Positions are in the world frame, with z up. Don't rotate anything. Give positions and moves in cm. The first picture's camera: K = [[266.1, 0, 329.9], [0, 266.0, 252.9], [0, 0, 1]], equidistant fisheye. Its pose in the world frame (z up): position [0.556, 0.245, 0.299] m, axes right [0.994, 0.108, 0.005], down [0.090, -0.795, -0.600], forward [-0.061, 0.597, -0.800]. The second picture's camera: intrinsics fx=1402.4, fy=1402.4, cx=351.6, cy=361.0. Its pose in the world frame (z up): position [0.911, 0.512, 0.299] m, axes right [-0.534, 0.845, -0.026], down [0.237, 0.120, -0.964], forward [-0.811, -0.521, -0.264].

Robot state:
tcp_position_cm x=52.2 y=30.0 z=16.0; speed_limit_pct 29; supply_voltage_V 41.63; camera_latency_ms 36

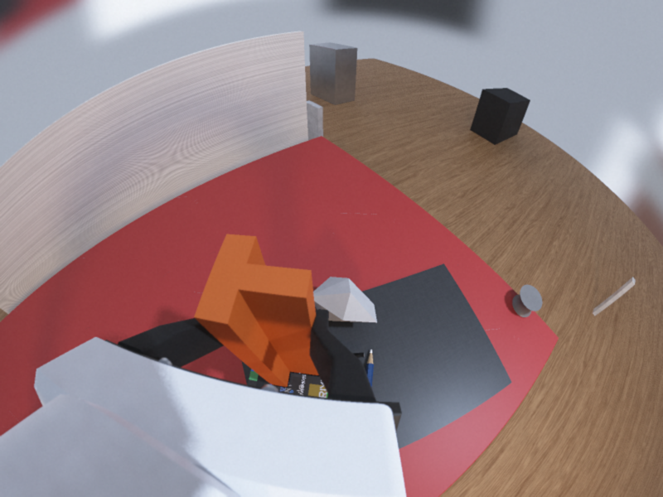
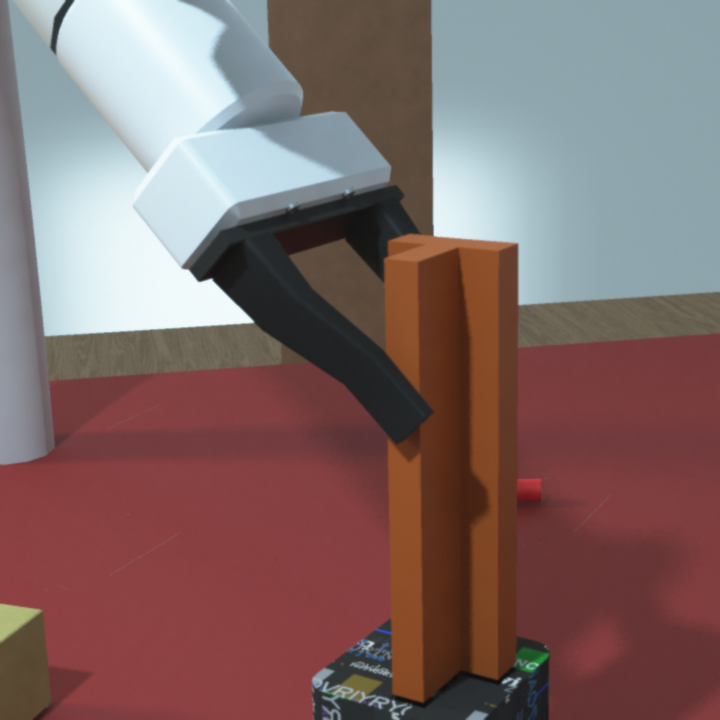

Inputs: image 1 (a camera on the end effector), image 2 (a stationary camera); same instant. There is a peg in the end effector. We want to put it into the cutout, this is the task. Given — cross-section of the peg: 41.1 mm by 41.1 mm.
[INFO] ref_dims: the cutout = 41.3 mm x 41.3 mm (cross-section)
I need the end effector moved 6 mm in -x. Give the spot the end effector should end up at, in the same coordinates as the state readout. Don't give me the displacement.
x=51.6 y=30.0 z=16.0
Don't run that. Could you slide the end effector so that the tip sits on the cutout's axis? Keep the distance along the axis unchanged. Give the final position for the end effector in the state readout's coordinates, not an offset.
x=52.2 y=30.0 z=16.0
